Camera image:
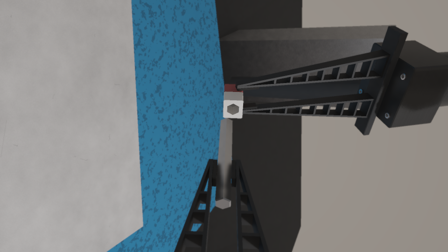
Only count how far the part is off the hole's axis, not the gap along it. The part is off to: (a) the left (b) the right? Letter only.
a
